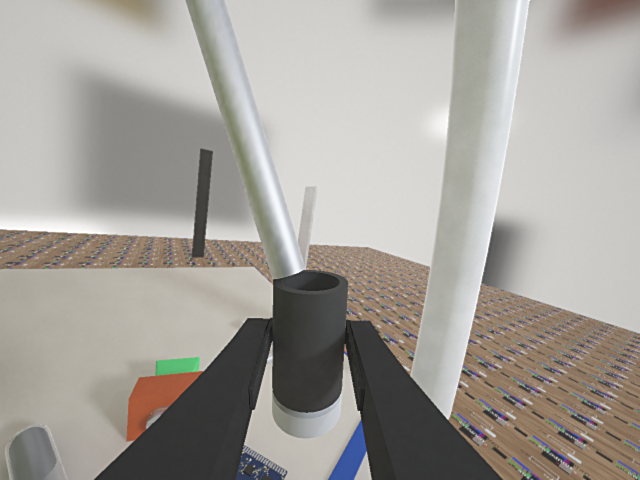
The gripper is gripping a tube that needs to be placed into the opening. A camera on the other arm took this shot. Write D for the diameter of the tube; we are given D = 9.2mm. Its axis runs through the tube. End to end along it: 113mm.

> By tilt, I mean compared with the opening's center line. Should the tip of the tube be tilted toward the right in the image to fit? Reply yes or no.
no
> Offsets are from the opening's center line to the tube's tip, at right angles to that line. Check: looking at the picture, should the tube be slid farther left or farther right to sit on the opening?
Farther right
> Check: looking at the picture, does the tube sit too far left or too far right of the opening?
Too far left
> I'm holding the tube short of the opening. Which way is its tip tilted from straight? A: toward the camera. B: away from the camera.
A
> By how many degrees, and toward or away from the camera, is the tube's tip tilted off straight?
6 degrees, toward the camera.
